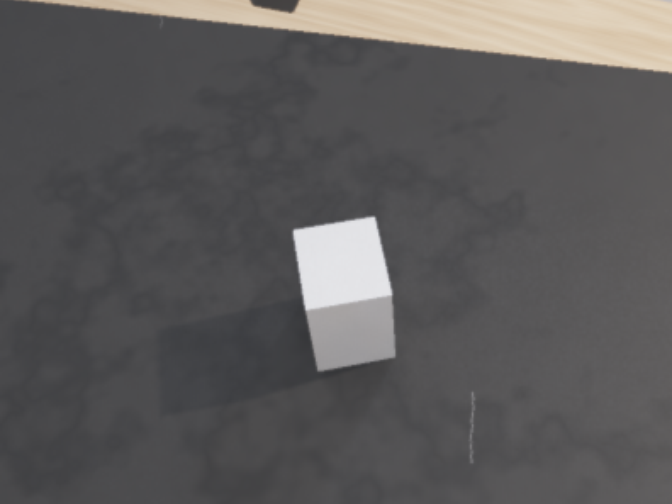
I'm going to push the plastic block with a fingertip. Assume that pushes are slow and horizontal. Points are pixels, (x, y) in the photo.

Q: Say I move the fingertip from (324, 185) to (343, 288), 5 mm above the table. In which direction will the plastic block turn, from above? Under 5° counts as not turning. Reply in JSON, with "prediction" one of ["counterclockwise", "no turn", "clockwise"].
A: {"prediction": "no turn"}
